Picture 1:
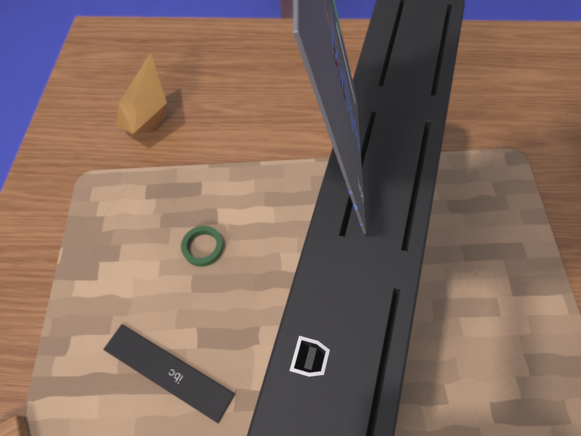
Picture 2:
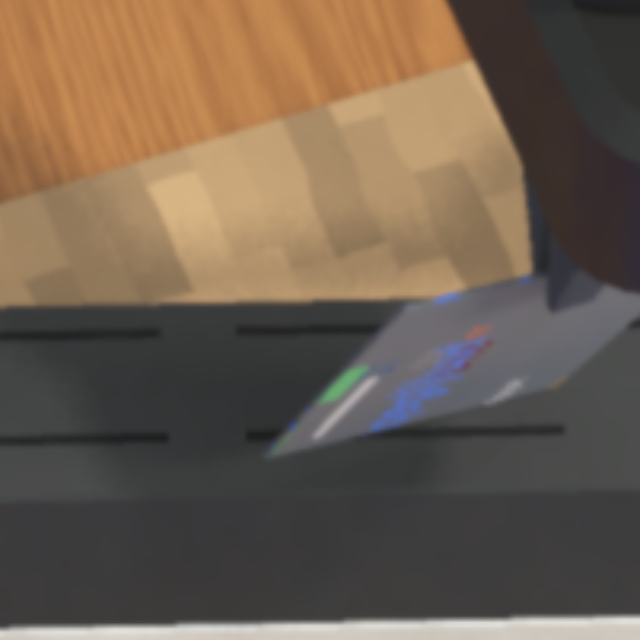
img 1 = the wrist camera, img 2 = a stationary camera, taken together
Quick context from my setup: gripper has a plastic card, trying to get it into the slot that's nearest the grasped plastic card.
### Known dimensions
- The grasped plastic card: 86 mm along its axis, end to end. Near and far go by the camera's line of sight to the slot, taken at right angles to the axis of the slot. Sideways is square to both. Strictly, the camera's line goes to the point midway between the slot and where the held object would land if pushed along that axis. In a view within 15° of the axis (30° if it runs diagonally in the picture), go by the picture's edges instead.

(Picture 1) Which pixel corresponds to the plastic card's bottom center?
(360, 162)
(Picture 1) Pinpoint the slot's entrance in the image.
(359, 168)
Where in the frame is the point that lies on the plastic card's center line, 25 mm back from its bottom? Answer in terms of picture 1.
(348, 120)
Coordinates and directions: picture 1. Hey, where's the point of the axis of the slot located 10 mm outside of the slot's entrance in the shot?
(361, 152)
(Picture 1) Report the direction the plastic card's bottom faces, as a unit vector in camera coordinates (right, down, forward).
[0.27, 0.41, 0.87]
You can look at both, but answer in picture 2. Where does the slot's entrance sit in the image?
(404, 432)
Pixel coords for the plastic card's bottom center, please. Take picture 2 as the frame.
(410, 420)
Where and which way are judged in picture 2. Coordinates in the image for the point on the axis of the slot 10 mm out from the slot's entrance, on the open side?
(413, 405)
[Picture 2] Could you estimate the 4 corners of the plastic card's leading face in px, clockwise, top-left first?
(270, 452), (547, 384), (548, 388), (271, 457)
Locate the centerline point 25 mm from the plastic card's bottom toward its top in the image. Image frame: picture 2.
(452, 380)
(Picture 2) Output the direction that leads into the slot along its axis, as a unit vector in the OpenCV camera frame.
[0.03, 0.44, 0.90]
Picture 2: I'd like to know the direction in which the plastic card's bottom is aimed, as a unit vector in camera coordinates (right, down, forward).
[-0.09, 0.25, 0.97]
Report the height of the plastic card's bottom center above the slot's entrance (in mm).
4.4
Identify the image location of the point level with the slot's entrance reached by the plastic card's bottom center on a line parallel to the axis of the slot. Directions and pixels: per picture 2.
(406, 432)
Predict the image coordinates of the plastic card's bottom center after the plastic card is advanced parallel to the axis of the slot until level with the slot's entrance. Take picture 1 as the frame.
(359, 169)
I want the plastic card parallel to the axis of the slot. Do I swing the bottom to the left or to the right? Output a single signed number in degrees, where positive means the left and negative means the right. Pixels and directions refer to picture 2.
-10
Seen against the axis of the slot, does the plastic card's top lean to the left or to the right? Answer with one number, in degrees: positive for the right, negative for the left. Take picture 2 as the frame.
10
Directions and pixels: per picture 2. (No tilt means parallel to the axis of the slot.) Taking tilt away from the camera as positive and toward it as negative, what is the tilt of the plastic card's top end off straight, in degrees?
-9°
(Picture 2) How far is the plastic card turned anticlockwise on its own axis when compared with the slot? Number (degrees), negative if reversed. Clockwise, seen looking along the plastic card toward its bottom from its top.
15
